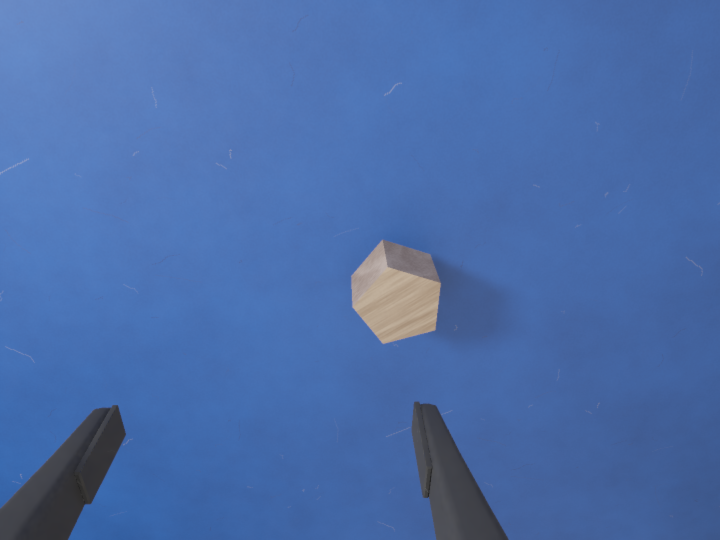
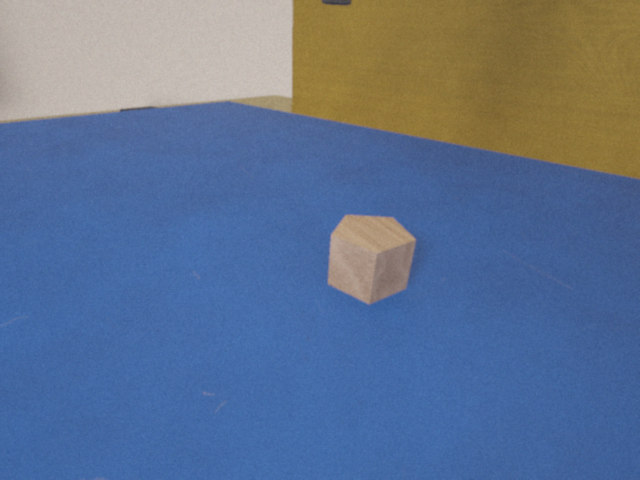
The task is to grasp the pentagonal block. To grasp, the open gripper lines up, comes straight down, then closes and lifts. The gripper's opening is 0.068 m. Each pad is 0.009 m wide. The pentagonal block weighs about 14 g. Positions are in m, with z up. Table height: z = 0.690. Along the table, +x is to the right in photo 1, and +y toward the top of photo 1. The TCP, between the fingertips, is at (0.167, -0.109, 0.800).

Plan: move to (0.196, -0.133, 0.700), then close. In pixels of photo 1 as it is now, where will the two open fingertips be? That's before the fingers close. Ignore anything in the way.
(291, 291) and (445, 290)

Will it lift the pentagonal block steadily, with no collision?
Yes.

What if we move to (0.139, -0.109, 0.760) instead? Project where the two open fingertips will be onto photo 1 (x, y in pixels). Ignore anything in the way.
(82, 325) and (307, 324)

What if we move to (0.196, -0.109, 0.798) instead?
(251, 409) and (530, 405)
